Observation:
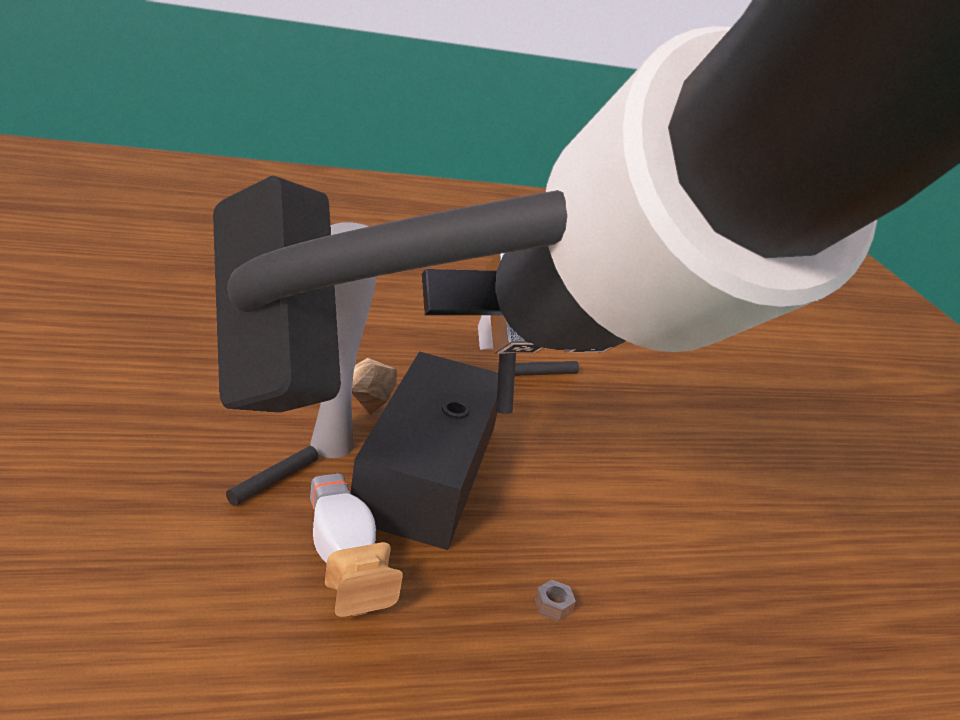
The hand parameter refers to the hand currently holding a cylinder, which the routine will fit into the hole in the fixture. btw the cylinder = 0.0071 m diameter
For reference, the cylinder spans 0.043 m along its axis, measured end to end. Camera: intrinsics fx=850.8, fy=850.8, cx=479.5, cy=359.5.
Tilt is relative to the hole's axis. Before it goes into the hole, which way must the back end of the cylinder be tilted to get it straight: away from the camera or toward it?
The back end must be tilted 13° toward the camera.
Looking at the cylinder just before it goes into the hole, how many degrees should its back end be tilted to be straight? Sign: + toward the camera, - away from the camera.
+13°
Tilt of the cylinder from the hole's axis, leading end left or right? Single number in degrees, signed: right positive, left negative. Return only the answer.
8
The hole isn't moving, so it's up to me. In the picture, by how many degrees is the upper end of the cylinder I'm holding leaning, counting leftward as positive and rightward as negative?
8°
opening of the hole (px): (456, 407)
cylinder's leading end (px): (504, 411)
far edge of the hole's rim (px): (457, 402)
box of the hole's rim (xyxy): [446, 401, 465, 413]
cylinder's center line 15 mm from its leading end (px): (506, 377)
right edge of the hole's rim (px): (465, 409)
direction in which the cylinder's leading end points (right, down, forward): [-0.05, 0.95, 0.30]
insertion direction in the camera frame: [-0.17, 0.84, 0.51]
